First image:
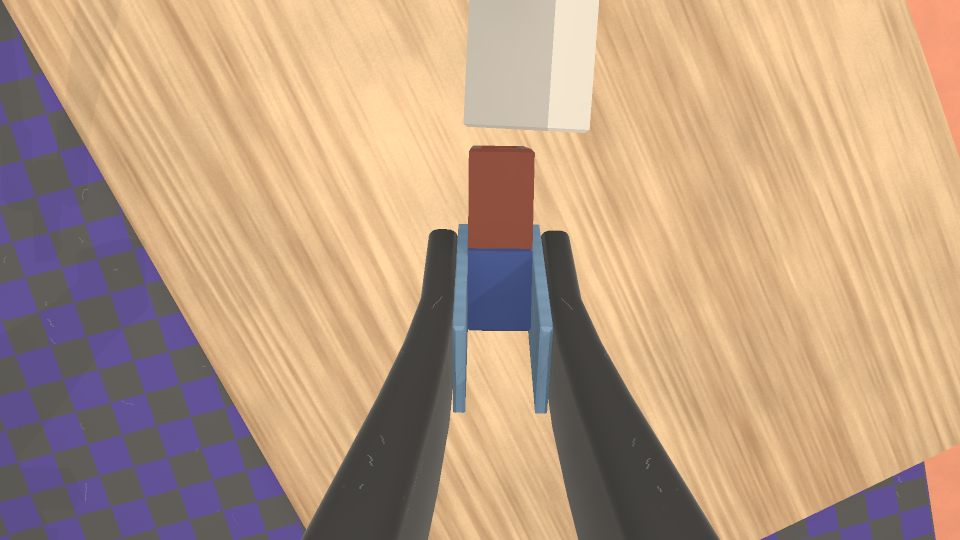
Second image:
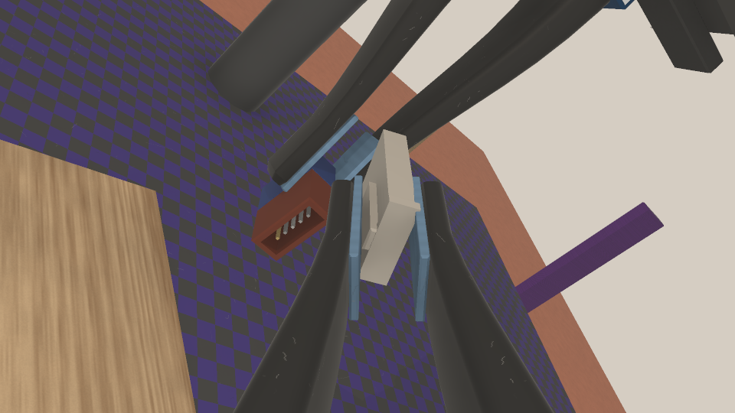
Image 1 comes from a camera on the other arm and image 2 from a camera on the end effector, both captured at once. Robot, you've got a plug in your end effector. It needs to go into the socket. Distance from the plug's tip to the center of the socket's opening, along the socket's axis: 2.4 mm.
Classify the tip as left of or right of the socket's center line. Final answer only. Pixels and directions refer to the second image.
Right

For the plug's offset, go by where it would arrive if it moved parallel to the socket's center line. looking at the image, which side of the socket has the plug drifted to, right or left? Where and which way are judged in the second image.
right

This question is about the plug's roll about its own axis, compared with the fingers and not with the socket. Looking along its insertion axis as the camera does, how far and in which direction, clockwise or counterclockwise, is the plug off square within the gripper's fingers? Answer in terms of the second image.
It's 18° clockwise off square in the fingers.

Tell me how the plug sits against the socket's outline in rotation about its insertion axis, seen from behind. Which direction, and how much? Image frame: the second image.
Counterclockwise, 31 degrees

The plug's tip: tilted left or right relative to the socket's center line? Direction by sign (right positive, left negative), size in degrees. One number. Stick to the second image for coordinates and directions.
1

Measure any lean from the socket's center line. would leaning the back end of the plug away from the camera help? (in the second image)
yes

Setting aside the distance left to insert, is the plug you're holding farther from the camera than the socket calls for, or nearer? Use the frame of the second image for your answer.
Nearer

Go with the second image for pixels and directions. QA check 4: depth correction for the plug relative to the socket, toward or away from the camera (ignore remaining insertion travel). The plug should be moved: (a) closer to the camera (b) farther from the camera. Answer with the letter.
b

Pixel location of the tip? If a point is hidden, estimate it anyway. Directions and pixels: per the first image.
(522, 129)

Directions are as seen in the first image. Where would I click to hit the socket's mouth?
(500, 147)

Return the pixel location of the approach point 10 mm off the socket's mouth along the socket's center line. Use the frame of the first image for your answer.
(501, 73)

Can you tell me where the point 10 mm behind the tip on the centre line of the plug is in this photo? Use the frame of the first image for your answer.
(528, 28)

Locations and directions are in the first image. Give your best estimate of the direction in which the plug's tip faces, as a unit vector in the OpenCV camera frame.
[-0.05, 0.98, 0.18]

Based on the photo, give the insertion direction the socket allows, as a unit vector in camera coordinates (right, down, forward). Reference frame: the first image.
[-0.01, 0.98, 0.18]

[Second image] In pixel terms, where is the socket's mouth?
(292, 231)

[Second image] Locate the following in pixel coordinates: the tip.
(382, 163)

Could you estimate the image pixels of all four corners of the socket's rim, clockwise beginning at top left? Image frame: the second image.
(260, 242), (309, 205), (324, 219), (276, 254)

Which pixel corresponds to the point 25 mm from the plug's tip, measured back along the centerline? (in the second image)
(386, 230)

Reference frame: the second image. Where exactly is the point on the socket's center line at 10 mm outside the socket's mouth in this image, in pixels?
(289, 258)

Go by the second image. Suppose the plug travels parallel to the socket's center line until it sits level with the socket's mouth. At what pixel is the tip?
(381, 157)

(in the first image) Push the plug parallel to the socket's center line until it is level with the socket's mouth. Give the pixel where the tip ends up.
(521, 153)

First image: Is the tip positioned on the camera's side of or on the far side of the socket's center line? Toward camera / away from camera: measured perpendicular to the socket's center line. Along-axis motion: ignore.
Camera's side

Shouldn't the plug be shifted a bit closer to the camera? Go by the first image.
No

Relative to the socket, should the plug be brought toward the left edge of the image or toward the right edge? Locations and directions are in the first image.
It should be brought toward the left edge.

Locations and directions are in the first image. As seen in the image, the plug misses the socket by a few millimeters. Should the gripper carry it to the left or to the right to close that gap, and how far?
To the left, 3 mm
